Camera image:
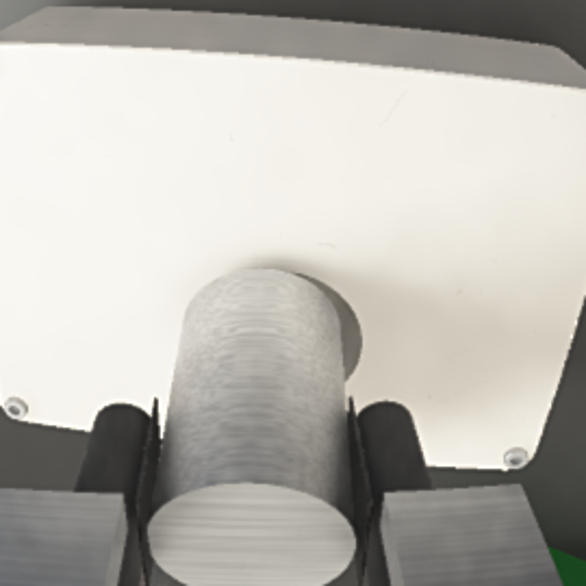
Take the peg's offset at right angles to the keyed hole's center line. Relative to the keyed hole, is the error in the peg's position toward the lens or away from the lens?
Toward the lens
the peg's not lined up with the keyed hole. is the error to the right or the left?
to the left
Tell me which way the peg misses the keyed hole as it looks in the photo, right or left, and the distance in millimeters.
Left, 4.7 millimeters
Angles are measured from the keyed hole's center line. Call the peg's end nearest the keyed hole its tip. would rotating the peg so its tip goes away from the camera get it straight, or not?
yes
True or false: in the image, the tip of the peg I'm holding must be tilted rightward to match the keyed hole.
True
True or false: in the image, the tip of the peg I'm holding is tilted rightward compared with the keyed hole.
False
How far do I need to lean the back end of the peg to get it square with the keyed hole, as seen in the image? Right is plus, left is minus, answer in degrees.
-4°
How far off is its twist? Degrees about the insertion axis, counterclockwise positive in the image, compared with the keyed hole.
+4
